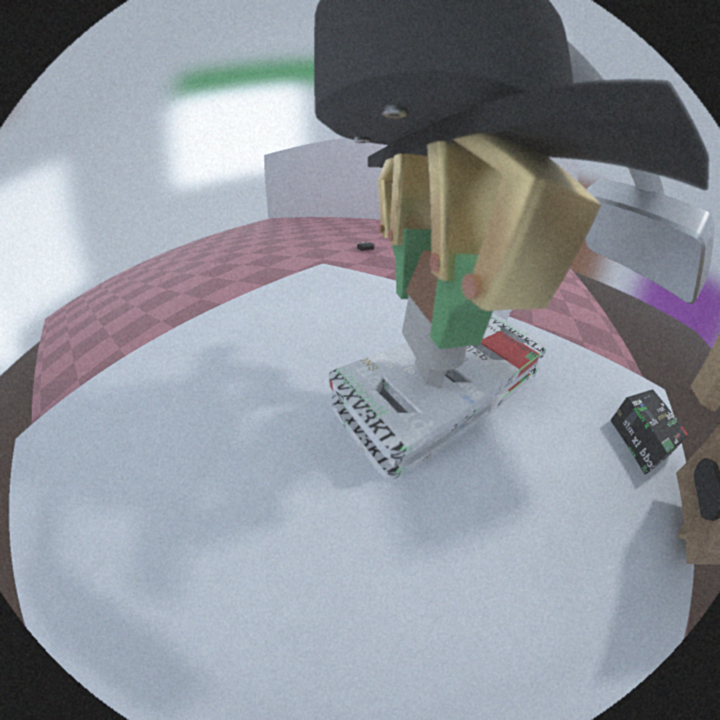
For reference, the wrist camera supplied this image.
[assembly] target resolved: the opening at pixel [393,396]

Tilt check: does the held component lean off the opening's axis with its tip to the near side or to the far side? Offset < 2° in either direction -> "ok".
ok
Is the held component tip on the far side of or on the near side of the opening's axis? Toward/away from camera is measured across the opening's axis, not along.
Far side
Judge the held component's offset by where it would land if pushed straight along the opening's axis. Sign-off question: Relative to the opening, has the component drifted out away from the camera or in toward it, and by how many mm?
Out away from the camera, 12.3 mm
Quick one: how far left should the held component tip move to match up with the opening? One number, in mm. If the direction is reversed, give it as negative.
+10.5
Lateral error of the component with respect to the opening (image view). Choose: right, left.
Right
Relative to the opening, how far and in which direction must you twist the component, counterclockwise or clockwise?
Twist it 21° counterclockwise.
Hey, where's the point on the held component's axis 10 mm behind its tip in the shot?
(430, 352)
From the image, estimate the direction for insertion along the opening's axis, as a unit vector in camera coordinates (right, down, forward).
[0.01, 0.80, 0.60]
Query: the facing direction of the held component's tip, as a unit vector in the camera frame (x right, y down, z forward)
[-0.01, 0.79, 0.62]
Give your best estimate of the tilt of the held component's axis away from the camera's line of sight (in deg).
51°
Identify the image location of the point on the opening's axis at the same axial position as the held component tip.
(394, 390)
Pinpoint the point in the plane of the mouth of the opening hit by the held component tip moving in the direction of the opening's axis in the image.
(424, 379)
